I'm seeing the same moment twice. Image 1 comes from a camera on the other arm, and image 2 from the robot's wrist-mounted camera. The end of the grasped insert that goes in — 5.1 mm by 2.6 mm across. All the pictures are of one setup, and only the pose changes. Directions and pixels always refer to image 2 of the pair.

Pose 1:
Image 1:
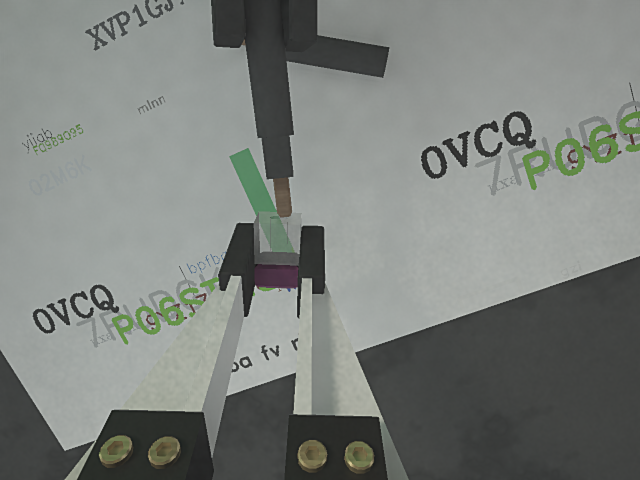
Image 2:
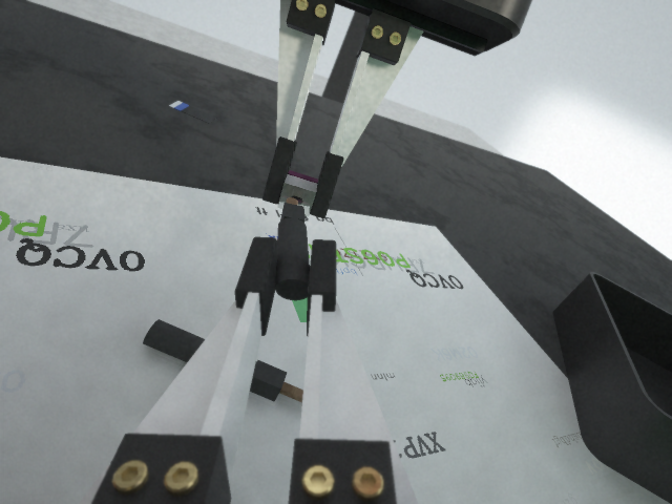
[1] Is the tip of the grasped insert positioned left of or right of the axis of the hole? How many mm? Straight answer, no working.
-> Left, 2.1 mm
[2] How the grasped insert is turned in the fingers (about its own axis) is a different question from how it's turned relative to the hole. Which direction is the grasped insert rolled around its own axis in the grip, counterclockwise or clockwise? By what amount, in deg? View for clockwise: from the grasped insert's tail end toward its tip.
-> Clockwise, 13°
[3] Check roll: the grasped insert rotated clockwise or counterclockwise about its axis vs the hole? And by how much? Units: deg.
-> Counterclockwise, 3°
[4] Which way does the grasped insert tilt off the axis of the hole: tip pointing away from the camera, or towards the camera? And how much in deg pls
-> Towards, 5°
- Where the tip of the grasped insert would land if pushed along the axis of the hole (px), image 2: (292, 199)
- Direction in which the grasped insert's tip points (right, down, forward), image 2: [-0.10, -0.53, 0.84]

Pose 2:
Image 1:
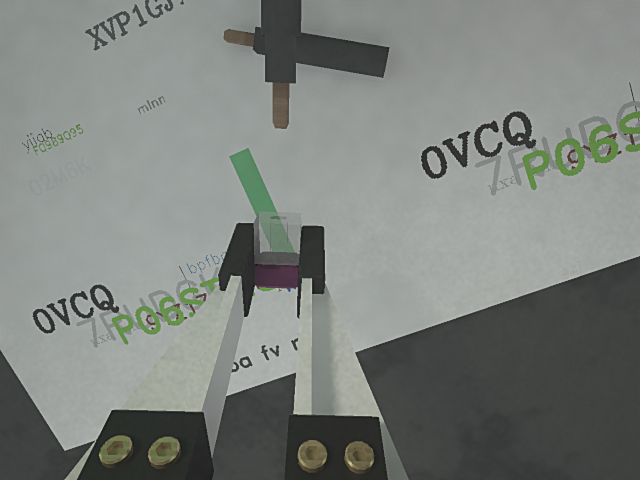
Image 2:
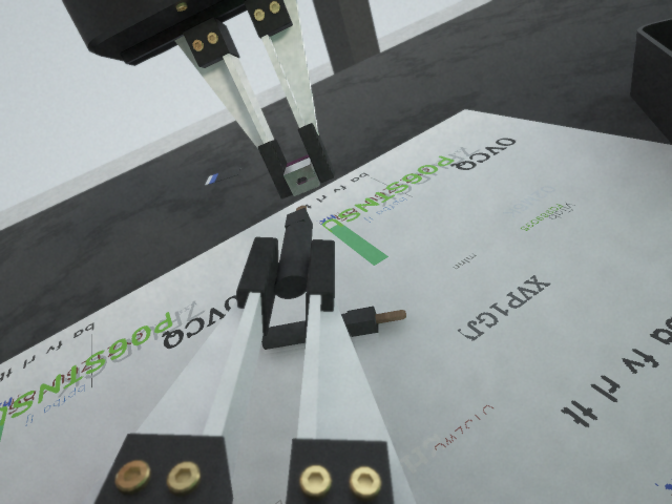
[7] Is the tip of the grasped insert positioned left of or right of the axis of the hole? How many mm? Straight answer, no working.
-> Right, 2.0 mm
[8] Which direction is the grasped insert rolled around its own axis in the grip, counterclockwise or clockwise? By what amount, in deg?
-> Counterclockwise, 25°
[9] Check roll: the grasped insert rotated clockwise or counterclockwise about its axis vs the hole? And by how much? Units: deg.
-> Clockwise, 1°
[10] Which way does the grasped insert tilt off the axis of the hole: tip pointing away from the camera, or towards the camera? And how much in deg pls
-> 0°
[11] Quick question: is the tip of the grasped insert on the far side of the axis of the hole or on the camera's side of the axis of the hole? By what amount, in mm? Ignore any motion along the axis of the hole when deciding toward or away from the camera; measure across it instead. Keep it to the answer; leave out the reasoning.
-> Far side, 3.2 mm
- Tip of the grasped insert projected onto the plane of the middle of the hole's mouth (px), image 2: (304, 187)
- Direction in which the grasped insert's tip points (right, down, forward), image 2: [-0.03, -0.47, 0.88]

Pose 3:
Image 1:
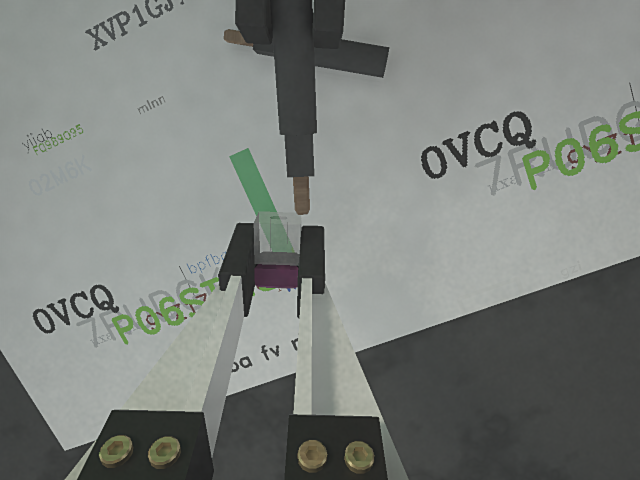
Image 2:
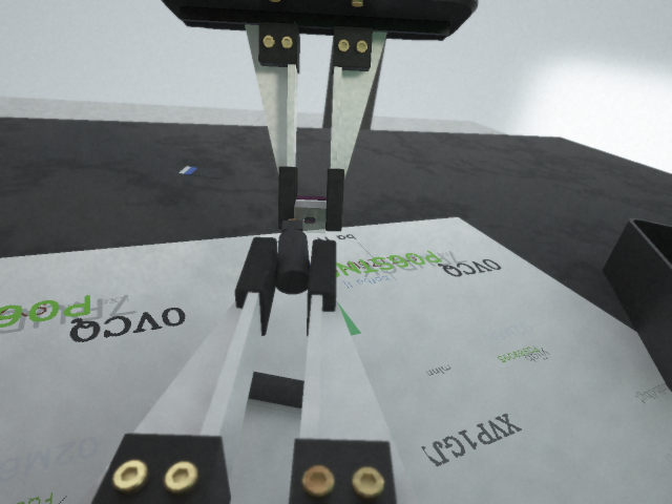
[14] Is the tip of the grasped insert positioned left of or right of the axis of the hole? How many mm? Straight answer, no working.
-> Left, 7.8 mm
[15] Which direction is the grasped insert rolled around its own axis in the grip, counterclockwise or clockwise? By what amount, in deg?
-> Counterclockwise, 3°
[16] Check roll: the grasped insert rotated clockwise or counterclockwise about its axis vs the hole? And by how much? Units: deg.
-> Counterclockwise, 3°
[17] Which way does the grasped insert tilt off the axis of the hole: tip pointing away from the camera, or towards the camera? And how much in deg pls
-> Away, 1°
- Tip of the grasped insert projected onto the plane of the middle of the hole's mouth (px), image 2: (293, 219)
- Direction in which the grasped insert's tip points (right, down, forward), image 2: [-0.10, -0.36, 0.93]

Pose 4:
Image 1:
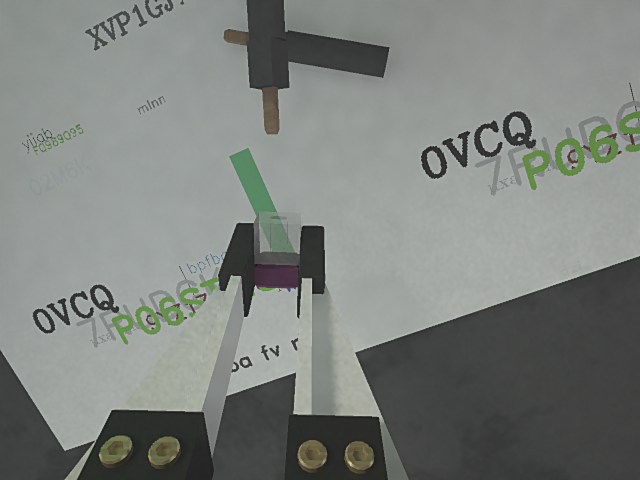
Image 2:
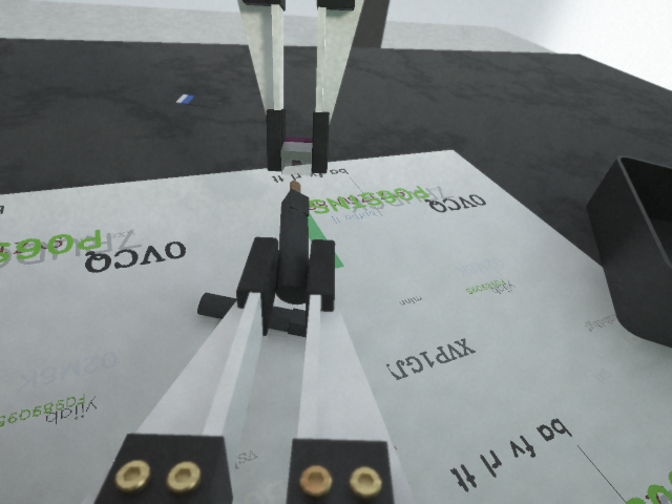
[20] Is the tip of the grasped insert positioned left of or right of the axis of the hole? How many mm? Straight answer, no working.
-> Right, 1.7 mm
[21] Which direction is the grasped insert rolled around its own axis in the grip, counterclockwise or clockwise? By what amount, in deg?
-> Clockwise, 31°
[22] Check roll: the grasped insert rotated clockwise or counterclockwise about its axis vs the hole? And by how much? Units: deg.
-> Clockwise, 31°
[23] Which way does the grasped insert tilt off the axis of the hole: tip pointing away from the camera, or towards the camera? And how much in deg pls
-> Towards, 8°
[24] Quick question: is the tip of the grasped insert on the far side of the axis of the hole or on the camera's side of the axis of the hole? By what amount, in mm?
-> Camera's side, 1.7 mm
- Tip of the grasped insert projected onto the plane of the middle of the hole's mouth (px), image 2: (300, 161)
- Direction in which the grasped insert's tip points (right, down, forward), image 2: [-0.06, -0.66, 0.75]

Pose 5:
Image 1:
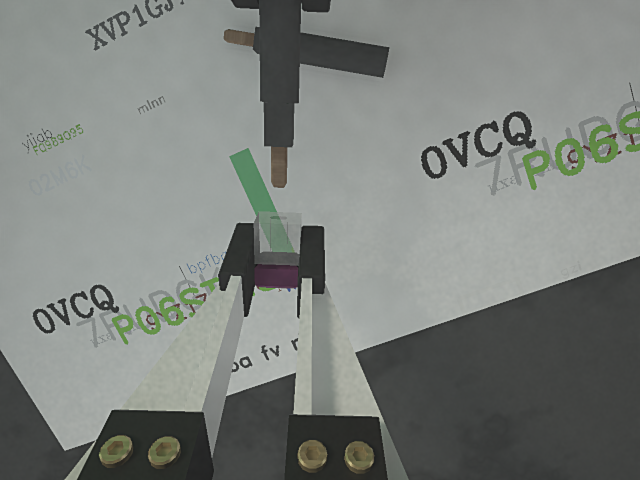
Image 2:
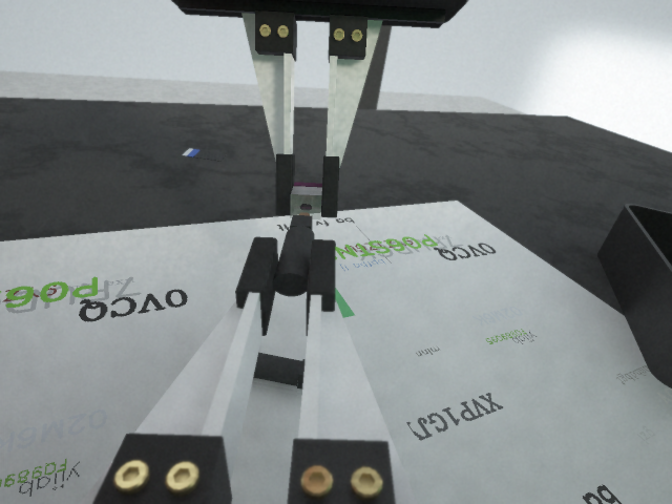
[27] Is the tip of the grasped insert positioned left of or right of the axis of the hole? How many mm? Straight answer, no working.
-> 0.0 mm
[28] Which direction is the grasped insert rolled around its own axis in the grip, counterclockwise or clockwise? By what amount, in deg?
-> 0°
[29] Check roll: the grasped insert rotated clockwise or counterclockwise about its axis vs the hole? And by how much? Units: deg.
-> 0°
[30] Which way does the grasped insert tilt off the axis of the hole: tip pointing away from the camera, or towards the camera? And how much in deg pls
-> 0°
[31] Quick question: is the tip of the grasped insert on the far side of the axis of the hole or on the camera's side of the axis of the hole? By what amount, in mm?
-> 0.0 mm
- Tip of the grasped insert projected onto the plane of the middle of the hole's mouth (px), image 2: (305, 207)
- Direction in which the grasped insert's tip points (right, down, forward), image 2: [0.00, -0.41, 0.91]
